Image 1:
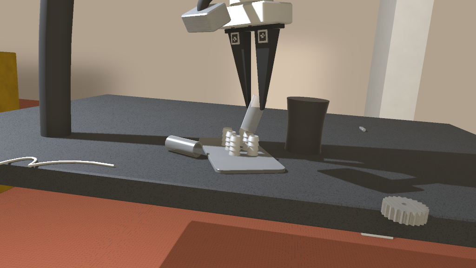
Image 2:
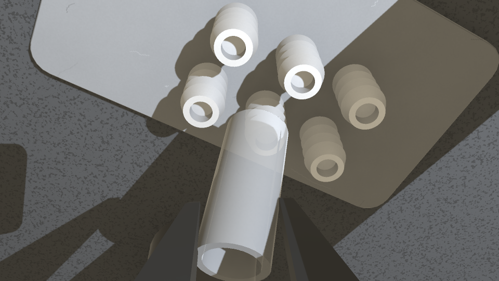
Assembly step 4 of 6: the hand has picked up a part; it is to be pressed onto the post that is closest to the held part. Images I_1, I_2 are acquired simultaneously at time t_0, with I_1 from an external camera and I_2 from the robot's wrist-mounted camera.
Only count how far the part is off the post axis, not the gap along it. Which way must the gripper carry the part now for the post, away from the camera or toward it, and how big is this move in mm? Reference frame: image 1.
Away from the camera, 6.7 mm.

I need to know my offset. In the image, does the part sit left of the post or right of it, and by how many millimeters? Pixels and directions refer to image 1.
Left of it, 2.1 mm

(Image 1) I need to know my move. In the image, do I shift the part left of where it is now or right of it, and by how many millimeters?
Right of it, 2.1 mm

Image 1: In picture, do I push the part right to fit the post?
Yes

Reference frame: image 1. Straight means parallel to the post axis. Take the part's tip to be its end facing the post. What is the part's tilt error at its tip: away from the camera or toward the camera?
The tip is off by 5° toward the camera.

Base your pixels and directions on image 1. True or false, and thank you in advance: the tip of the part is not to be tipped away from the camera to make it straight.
False

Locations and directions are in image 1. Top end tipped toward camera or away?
away

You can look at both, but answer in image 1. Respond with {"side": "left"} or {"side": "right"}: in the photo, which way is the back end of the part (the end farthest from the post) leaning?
{"side": "right"}

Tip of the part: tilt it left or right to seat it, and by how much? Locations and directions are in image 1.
Right by 17°
